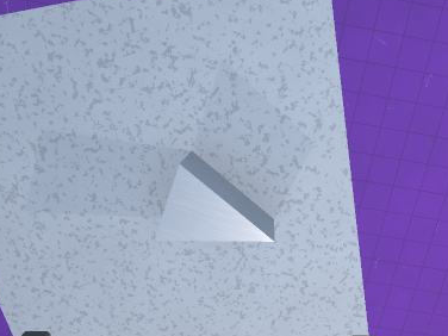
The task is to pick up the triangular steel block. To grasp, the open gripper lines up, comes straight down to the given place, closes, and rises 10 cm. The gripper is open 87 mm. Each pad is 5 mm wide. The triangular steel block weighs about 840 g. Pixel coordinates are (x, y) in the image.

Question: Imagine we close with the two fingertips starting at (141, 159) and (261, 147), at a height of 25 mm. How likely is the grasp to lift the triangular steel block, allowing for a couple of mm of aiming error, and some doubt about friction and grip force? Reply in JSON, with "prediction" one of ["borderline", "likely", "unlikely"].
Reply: {"prediction": "unlikely"}
